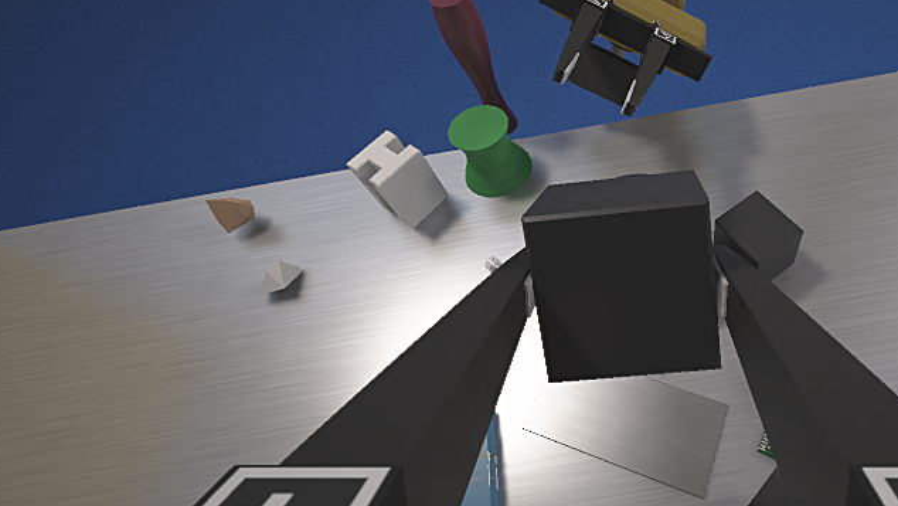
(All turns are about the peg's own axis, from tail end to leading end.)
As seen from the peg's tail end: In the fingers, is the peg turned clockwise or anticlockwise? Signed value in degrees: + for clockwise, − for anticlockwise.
-6
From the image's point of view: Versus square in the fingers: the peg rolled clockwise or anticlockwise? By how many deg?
6° anticlockwise
